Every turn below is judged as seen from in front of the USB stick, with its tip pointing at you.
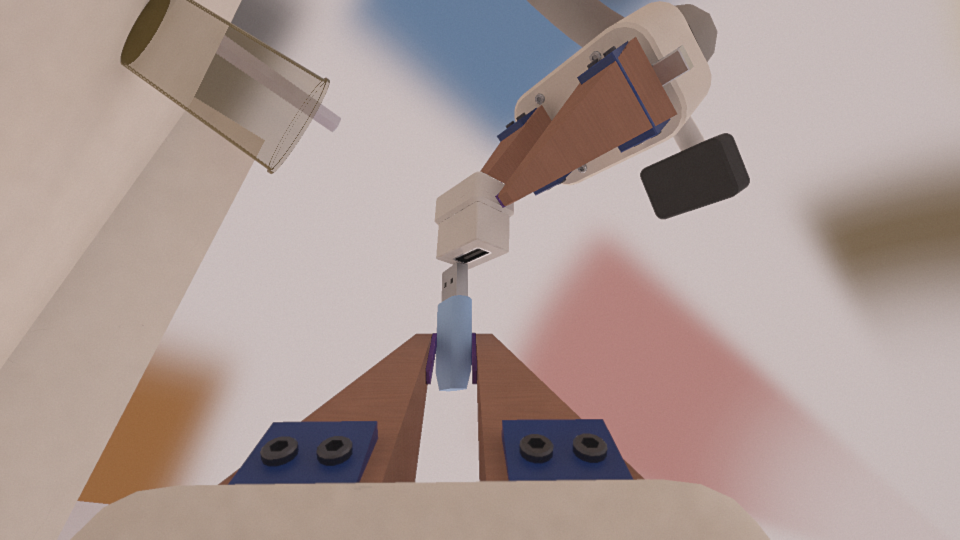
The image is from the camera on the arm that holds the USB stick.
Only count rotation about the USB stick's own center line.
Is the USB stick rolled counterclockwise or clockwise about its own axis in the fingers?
Counterclockwise
